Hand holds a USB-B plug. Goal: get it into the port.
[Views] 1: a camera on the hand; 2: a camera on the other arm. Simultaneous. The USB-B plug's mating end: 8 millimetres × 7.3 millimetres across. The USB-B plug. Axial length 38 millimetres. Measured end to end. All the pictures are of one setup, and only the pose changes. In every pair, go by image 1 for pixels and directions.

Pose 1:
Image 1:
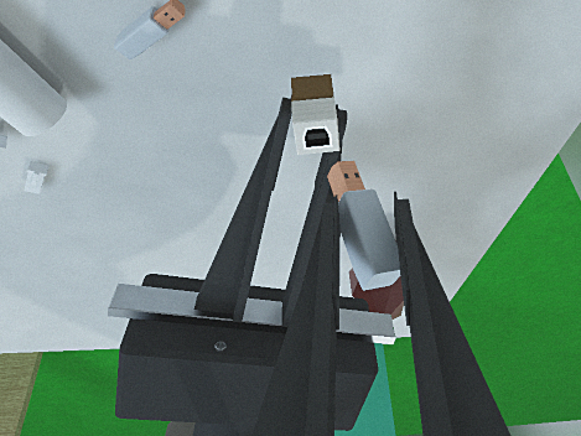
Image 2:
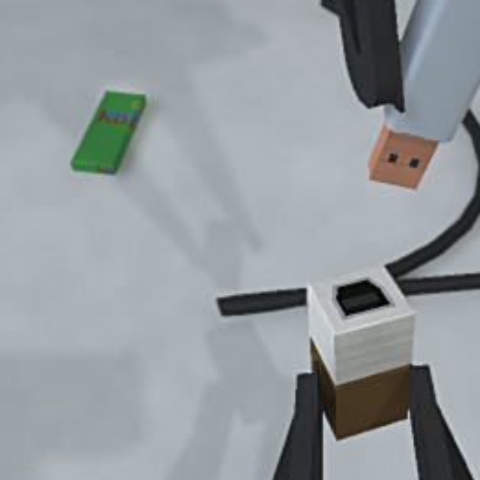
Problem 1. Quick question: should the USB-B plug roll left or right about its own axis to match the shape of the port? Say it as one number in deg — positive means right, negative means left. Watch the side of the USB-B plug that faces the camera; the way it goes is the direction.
-19
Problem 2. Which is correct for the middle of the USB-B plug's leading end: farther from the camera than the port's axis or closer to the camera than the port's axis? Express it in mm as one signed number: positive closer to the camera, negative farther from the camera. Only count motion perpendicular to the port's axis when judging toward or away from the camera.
4
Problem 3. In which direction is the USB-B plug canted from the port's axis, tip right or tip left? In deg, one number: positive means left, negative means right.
11
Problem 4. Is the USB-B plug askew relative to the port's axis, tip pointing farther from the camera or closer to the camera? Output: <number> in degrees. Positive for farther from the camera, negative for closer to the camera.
-16
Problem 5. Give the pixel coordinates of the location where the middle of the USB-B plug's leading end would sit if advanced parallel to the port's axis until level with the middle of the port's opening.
x=336, y=125

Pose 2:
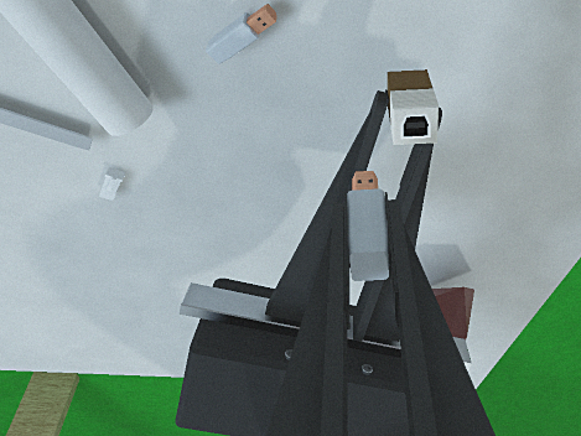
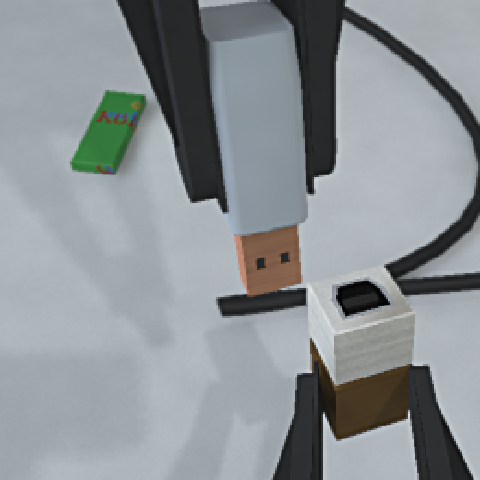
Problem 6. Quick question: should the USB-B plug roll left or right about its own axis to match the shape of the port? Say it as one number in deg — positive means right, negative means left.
0
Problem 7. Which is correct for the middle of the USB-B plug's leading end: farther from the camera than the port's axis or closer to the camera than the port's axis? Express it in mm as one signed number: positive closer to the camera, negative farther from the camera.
-7
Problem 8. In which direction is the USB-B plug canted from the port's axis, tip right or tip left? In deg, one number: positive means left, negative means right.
0
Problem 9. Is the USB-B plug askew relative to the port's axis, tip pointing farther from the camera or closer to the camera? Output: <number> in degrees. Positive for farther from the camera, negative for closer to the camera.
1
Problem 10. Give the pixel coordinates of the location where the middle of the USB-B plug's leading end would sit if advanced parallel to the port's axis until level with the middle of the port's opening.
x=363, y=151

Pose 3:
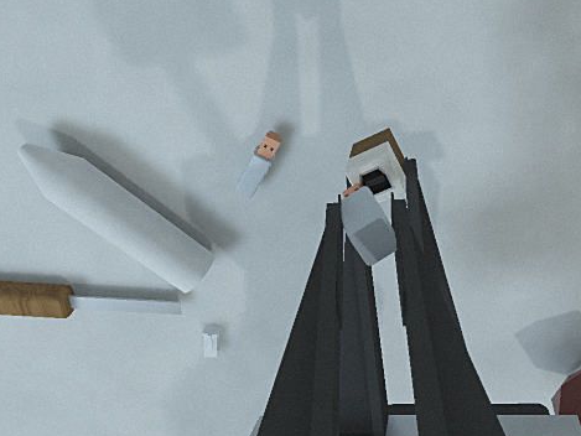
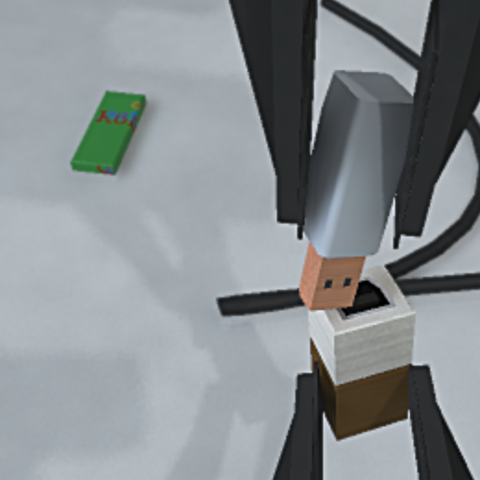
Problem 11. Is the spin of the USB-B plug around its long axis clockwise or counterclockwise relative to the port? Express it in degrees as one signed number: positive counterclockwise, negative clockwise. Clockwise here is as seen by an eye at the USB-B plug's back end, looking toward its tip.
4
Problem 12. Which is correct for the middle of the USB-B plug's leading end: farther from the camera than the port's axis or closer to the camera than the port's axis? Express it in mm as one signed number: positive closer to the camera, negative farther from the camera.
-5
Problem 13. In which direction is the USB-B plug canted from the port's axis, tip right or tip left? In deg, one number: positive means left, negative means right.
11
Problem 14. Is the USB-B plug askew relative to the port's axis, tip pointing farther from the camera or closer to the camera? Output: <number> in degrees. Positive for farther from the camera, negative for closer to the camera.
8
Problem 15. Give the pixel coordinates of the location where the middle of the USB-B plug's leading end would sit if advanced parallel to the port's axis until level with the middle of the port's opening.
x=356, y=192

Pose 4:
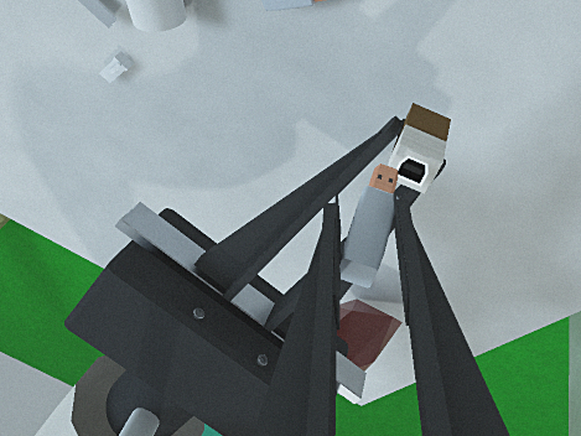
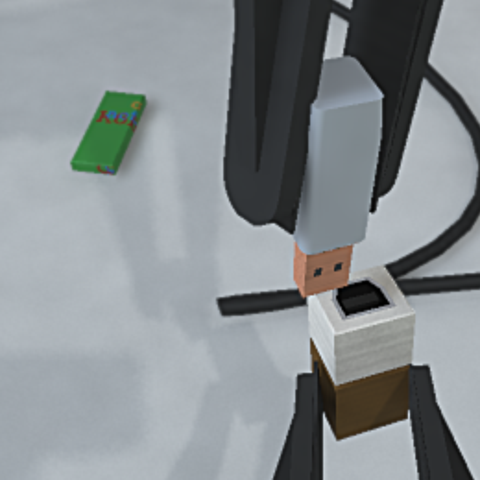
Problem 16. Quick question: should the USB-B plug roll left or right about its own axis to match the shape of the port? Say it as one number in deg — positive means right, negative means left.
4
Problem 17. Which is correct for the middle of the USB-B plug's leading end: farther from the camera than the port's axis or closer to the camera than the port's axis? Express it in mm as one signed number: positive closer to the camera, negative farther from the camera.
1
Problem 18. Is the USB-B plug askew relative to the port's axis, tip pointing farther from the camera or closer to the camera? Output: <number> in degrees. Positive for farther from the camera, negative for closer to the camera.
-10
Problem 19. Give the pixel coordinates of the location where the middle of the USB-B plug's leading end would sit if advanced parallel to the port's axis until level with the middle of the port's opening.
x=390, y=161

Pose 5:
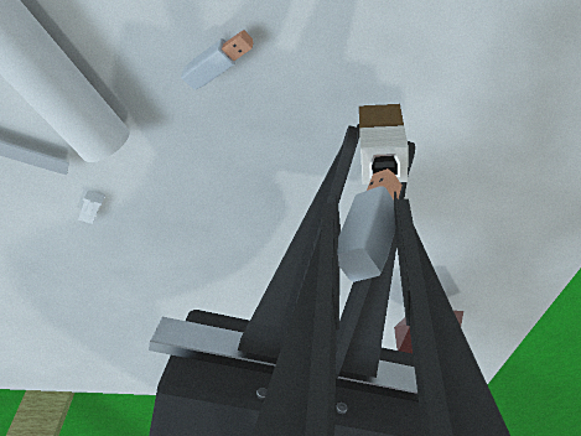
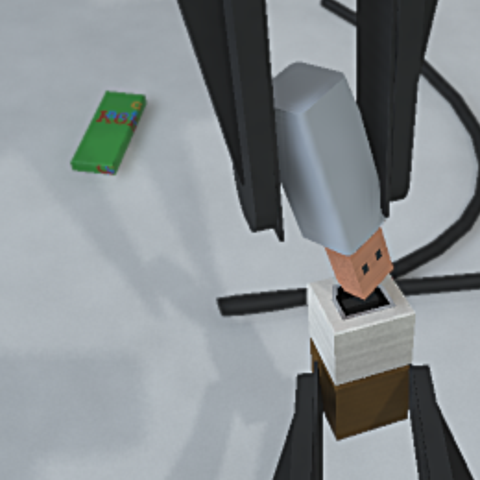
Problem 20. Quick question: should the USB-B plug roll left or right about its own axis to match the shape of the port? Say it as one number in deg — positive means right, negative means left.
28
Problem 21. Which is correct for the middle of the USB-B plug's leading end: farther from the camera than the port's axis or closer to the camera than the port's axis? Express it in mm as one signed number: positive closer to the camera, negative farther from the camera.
-2
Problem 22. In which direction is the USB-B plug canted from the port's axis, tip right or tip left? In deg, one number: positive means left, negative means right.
-15
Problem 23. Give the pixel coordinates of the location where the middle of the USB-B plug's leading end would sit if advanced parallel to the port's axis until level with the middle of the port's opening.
x=384, y=169

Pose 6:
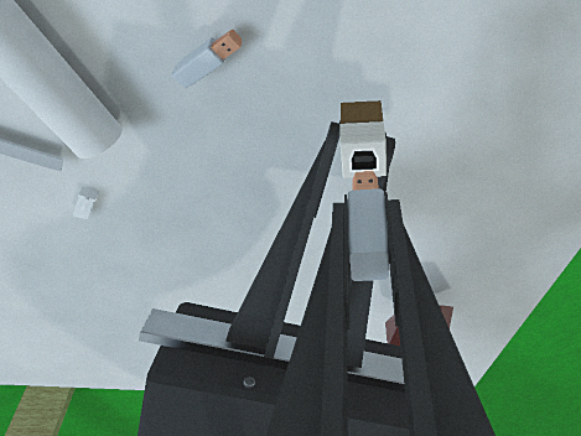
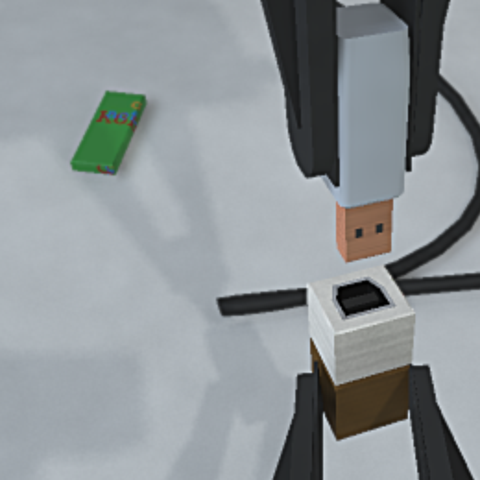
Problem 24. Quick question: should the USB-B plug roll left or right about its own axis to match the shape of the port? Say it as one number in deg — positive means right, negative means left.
0
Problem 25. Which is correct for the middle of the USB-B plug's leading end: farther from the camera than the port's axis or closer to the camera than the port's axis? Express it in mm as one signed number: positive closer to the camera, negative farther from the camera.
0
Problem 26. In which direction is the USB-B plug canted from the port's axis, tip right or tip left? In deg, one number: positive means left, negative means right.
0
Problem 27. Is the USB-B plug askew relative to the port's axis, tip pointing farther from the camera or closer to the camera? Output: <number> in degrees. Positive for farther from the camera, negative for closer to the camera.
0
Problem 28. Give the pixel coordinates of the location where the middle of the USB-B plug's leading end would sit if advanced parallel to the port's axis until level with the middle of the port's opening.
x=363, y=160
